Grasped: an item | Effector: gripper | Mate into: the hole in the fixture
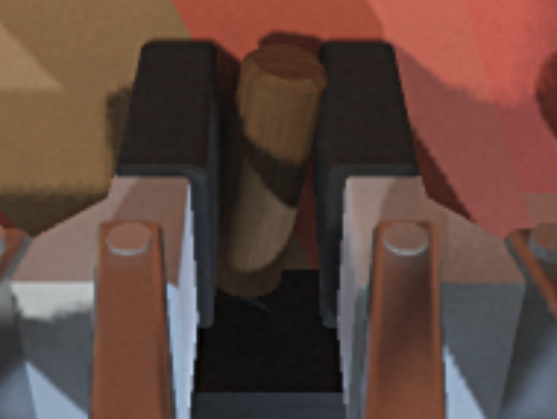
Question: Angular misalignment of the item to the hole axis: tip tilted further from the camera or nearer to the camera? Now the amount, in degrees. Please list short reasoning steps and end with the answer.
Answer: If it were straight, the item would be seen about 47° from end-on
It's seen about 47° from end-on
Its tail end leans 47 - 47 = 0°
=> 0 deg
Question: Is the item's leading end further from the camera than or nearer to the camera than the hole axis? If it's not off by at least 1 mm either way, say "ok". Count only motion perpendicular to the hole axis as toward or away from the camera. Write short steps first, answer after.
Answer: Tip at [242, 276], hole at [234, 325]
Gap along the axis ≈ 7.4 mm
Pushed straight in, it lands at [242, 311]
Its miss has a component of 14.6 px further from the camera
Scale that way ≈ 4.65 px/mm
Offset = 14.6 / 4.65 = 3.1 mm
=> Further
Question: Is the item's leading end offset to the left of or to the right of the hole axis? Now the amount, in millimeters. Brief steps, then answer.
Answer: Tip at [242, 276], hole at [234, 325]
Gap along the axis ≈ 7.4 mm
Pushed straight in, it lands at [242, 311]
Its miss has a component of 8.8 px to the right
Scale that way ≈ 6.43 px/mm
Offset = 8.8 / 6.43 = 1.4 mm
=> Right, 1.4 mm
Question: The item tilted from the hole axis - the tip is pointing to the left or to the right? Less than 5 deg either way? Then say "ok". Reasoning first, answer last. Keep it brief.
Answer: Tip at [242, 276]
30 mm back along its center line: [275, 115]
If it were straight, that would be at [238, 112]
The difference has a component of 36.9 px to the right
At about 7.4 px/mm, that's 36.9 / 7.4 = 5.0 mm
Its tail end leans asin(5.0 / 30) = 10° that way, so its tip points to the left
=> Left
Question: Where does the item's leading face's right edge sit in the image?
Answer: [271, 279]
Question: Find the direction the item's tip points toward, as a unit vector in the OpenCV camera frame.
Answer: [-0.17, 0.80, 0.58]
